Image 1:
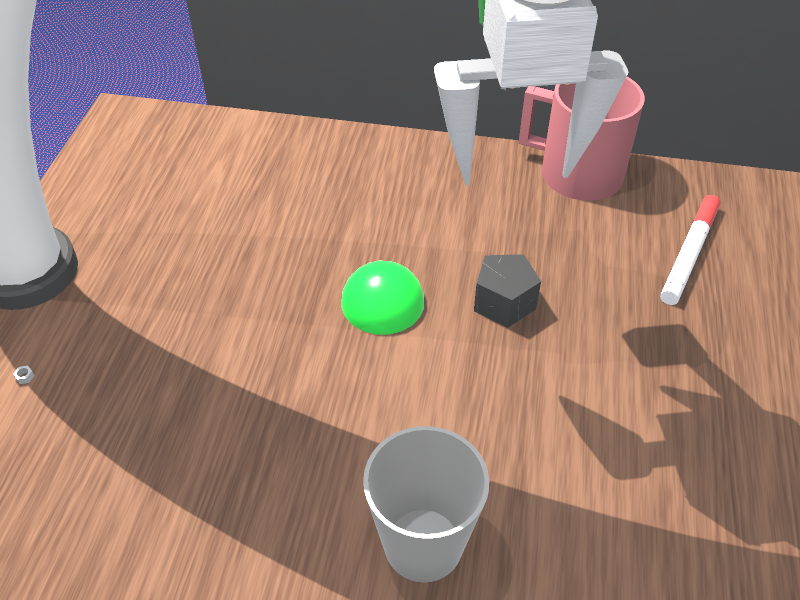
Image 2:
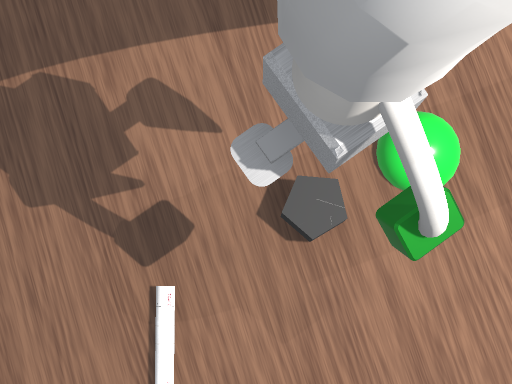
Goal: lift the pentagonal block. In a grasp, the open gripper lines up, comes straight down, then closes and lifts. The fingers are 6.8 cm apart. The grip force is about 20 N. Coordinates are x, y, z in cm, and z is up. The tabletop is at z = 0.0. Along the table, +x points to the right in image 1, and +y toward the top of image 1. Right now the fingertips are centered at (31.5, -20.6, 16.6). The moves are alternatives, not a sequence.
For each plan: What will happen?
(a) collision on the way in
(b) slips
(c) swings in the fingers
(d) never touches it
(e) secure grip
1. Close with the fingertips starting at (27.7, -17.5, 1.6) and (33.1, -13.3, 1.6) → b
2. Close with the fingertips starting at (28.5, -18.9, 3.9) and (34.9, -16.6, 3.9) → d
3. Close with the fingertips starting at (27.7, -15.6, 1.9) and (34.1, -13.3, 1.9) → d
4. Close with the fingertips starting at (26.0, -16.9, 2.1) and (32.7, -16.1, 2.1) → a
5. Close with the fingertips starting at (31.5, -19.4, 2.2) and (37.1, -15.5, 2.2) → a
